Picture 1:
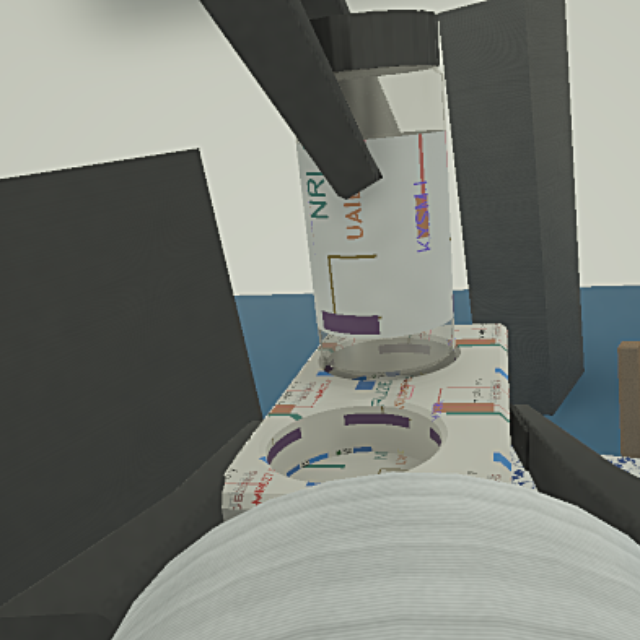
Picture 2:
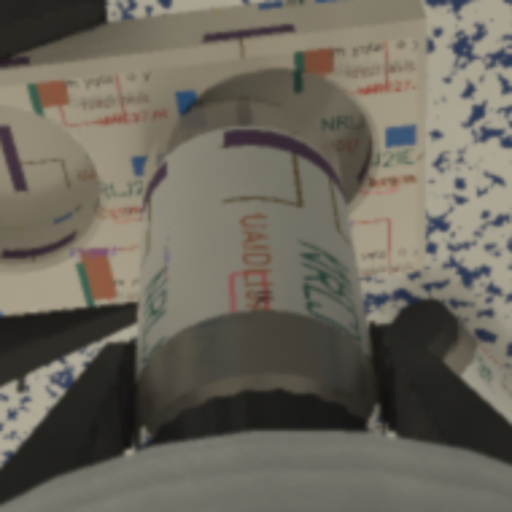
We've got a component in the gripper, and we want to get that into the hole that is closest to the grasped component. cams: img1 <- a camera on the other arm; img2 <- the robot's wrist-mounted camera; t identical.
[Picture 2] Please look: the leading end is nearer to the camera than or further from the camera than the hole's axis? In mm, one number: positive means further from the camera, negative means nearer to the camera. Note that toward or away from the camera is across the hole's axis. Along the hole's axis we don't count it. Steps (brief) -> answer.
Picture 2: leading end at [241, 177], hole at [272, 162]
Picture 1: leading end at [388, 354], hole at [389, 354]
Let g be the gap along the axis, d the offset away from picture 2's camera, and s the offset to the right in picture 2
s ≈ -6.9 mm
In picture 2 it looks 2.3 mm out along the axis: 0.58 g + 0.81 d + 0.02 s = 2.3
In picture 1 it looks 0.2 mm out along the axis: 0.95 g - 0.06 d + 0.32 s = 0.2
Solving: g = 2.6 mm, d = 1.1 mm
So: +1.1

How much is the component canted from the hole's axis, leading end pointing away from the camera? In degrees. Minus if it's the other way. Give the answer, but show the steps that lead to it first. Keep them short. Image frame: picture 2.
Leading end at [241, 177]
50 mm back along its center line: [253, 343]
If it were straight, that would be at [252, 343]
The difference has a component of 0.1 px further from the camera
At about 3.98 px/mm, that's 0.1 / 3.98 = 0.0 mm
Its rear end leans asin(0.0 / 50) = 0° that way
So: 0

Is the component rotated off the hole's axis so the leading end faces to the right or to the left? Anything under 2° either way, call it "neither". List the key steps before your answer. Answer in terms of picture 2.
Leading end at [241, 177]
50 mm back along its center line: [253, 343]
If it were straight, that would be at [252, 343]
The difference has a component of 0.0 px to the right
At about 5.6 px/mm, that's 0.0 / 5.6 = 0.0 mm
Its rear end leans asin(0.0 / 50) = 0° that way
So: neither
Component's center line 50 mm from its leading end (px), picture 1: [374, 187]
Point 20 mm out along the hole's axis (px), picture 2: [279, 221]
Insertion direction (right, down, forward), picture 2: [-0.02, -0.69, 0.72]
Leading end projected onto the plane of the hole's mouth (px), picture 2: [240, 169]
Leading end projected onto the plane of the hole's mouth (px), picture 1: [388, 362]
